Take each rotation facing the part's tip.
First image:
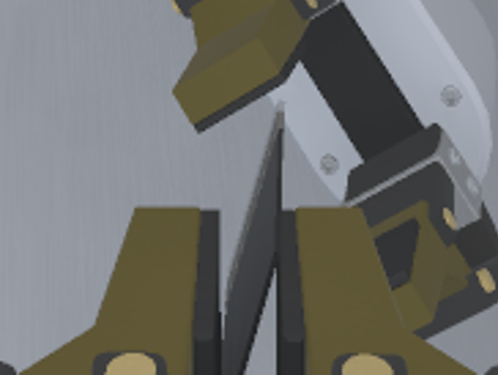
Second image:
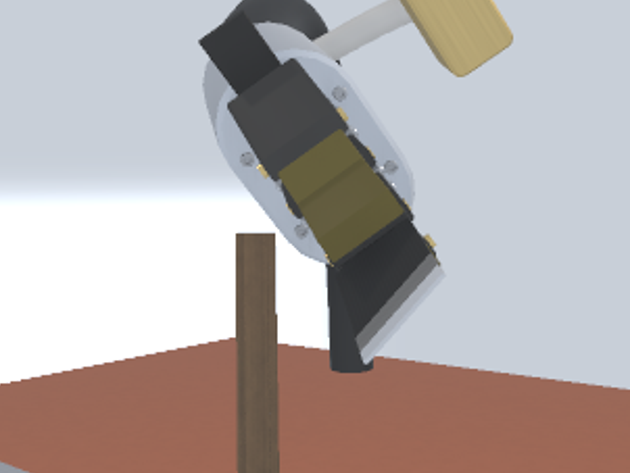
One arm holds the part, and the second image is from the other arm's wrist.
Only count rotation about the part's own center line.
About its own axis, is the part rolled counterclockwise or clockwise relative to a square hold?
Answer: counterclockwise
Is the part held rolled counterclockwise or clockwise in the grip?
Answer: counterclockwise
